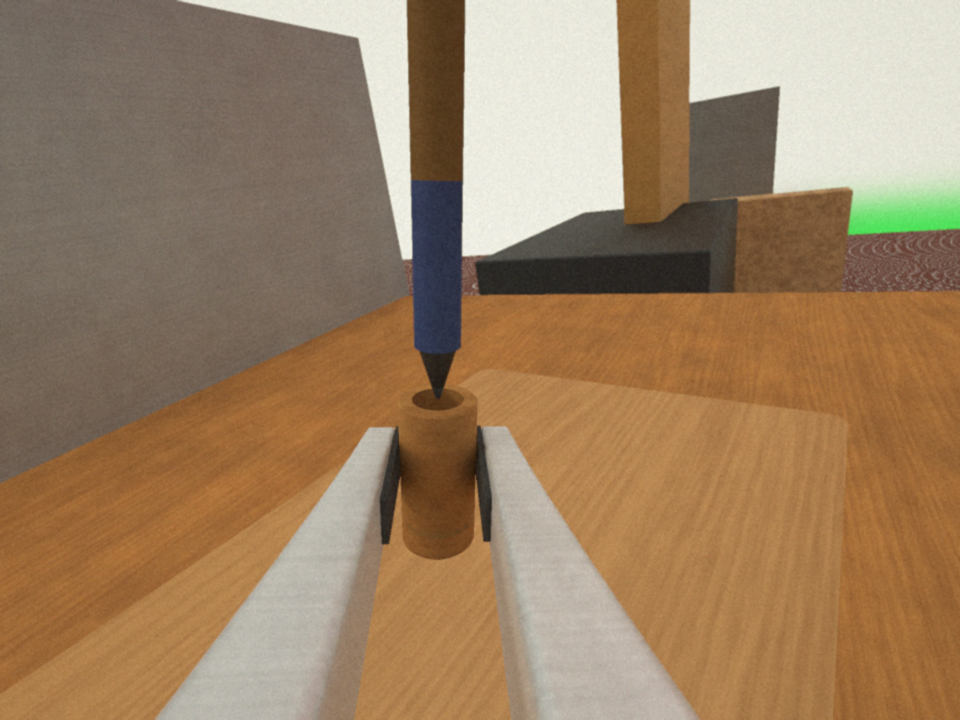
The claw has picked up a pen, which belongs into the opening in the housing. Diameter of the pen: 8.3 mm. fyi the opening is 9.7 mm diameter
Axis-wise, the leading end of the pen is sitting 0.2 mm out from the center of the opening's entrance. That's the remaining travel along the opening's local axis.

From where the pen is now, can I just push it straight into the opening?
Yes. It's lined up and straight, so guide it straight in.
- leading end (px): [437, 398]
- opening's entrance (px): [437, 398]
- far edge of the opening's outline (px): [437, 388]
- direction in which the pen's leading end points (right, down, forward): [-0.03, 0.94, 0.35]
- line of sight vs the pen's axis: 65°
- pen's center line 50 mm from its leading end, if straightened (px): [436, 94]
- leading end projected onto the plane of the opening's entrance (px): [437, 398]
